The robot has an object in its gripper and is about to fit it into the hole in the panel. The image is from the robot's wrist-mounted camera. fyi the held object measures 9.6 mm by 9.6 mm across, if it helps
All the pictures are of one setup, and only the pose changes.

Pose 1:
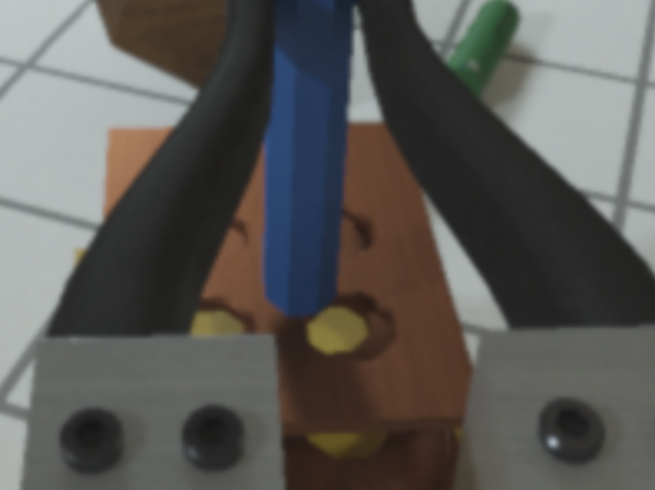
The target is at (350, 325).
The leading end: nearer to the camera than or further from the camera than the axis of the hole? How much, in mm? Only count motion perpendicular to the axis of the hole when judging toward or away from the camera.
Further, 4.2 mm
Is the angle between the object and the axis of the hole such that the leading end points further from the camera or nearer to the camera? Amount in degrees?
Further, 10°
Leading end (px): (299, 284)

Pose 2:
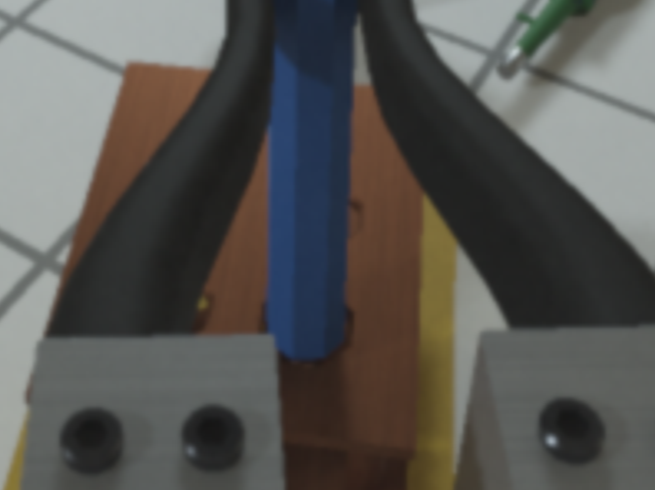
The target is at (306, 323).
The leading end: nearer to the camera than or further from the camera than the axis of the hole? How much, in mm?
Nearer, 1.6 mm
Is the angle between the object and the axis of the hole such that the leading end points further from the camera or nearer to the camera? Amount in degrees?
Nearer, 9°
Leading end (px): (305, 329)

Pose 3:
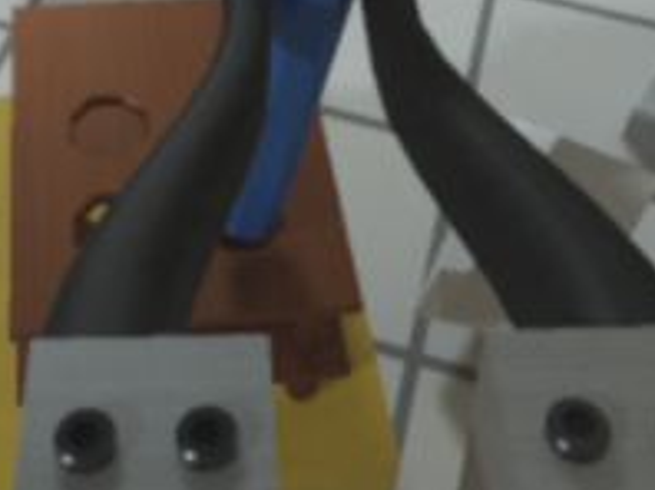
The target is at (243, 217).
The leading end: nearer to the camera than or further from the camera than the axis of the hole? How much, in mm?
Nearer, 0.6 mm
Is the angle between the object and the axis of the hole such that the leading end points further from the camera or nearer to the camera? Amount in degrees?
Further, 9°
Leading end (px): (246, 205)

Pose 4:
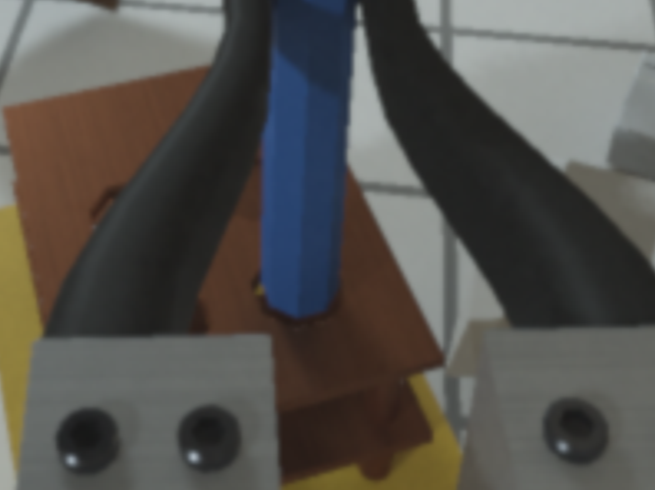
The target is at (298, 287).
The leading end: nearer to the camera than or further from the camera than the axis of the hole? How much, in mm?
Nearer, 0.3 mm
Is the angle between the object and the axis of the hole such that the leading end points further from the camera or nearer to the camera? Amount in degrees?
0°
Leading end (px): (299, 284)
